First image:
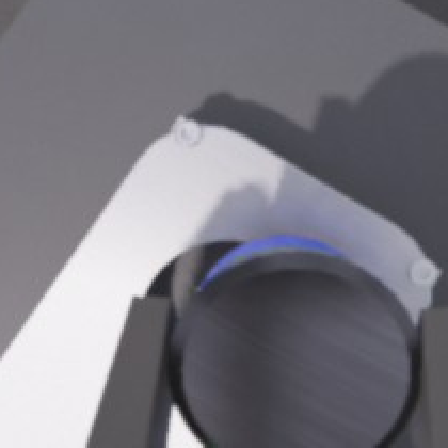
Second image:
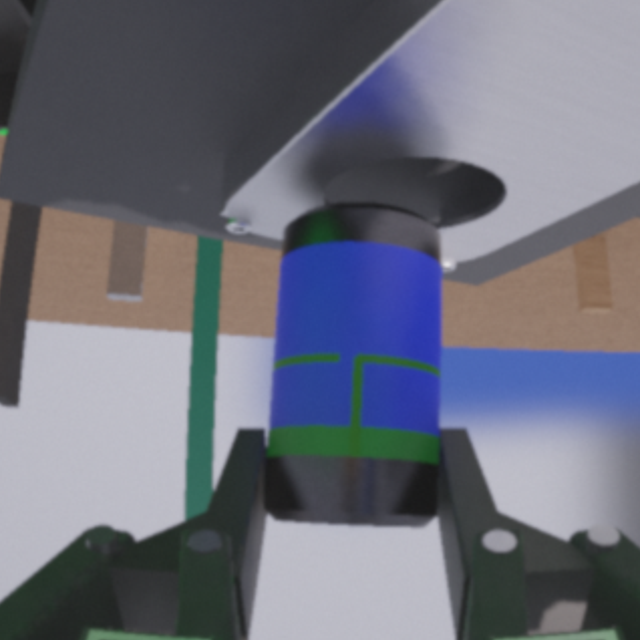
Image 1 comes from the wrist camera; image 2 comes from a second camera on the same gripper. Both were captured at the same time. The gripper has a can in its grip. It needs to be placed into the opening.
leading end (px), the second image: (363, 229)
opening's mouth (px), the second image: (414, 197)
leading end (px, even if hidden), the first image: (284, 313)
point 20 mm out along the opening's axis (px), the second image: (417, 300)
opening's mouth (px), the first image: (230, 329)
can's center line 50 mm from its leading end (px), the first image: (295, 365)
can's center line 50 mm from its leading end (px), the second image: (351, 496)
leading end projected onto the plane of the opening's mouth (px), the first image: (284, 310)
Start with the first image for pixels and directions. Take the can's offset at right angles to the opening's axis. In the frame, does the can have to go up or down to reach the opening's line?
It has to go down in the frame.
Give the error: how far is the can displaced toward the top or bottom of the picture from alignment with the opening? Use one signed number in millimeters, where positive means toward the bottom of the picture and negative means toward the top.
-4.0 mm
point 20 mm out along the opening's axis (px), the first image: (220, 346)
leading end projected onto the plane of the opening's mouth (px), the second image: (362, 206)
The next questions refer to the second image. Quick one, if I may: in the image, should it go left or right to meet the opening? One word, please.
right
